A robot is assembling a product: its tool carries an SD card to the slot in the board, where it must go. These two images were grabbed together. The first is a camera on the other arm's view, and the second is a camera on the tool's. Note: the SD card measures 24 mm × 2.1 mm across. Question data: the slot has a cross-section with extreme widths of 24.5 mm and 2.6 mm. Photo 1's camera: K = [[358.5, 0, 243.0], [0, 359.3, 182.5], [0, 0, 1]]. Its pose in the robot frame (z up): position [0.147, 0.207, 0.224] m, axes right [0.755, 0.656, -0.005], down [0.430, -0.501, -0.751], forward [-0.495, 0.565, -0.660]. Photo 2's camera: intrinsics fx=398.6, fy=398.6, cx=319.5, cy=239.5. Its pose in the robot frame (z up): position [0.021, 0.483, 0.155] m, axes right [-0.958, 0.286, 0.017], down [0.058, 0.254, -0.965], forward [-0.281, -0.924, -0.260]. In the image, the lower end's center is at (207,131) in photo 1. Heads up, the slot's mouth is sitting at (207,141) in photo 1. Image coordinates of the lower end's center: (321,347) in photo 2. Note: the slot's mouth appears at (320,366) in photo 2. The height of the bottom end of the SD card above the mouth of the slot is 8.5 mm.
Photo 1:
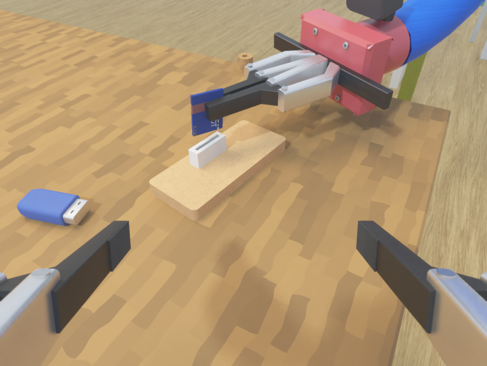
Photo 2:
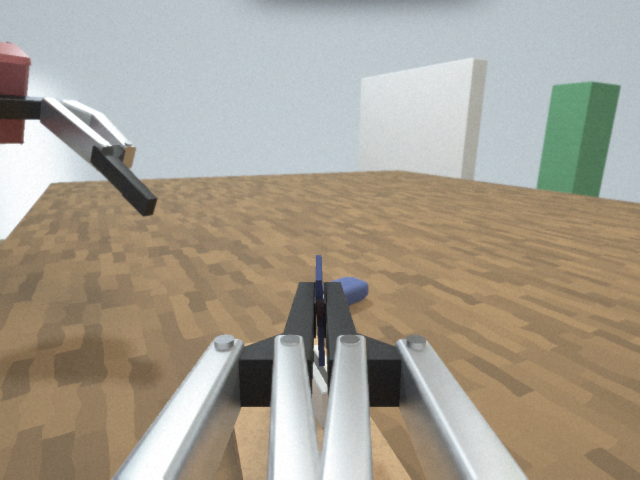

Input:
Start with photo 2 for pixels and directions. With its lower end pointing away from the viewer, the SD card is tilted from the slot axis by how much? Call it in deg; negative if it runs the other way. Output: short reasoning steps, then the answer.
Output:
Lower end at (321,347)
30 mm back along its center line: (318,271)
If it were straight, that would be at (323,270)
The difference has a component of 1.3 px toward the viewer
At about 0.96 px/mm, that's 1.3 / 0.96 = 1.4 mm
Its top leans asin(1.4 / 30) = 3° that way, so its lower end points away from the viewer
Answer: 3

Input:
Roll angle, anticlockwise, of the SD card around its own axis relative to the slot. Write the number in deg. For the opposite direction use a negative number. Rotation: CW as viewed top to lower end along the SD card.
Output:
-18

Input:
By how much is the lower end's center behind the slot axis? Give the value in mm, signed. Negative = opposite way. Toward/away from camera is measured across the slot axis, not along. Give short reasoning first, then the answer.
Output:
Photo 2: lower end at (321,347), slot at (320,366)
Photo 1: lower end at (207,131), slot at (207,141)
Let g be the gap along the axis, d the offset away from photo 2's camera, and s the offset to the right in photo 2
s ≈ 0.4 mm
In photo 2 it looks 6.7 mm out along the axis: 0.84 g + 0.54 d = 6.7
In photo 1 it looks 0.7 mm across the axis (right is positive): -0.91 d - 0.41 s = 0.7
Solving: g = 8.6 mm, d = -0.9 mm
Answer: -0.9

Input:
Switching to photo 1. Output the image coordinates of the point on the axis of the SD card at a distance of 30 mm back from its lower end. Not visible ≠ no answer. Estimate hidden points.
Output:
(207,94)

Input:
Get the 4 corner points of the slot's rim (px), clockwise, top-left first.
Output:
(194,148), (217,134), (219,135), (197,150)

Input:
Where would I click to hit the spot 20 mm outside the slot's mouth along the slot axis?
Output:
(205,118)

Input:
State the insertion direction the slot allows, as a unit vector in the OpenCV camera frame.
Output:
[0.01, 0.75, 0.66]

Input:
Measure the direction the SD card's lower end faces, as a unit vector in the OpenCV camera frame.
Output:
[-0.06, 0.74, 0.67]

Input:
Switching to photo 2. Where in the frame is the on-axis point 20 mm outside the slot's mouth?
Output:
(321,317)

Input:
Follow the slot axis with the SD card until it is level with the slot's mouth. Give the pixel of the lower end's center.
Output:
(321,367)

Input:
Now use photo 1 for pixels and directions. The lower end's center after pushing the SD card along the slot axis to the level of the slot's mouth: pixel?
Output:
(208,141)
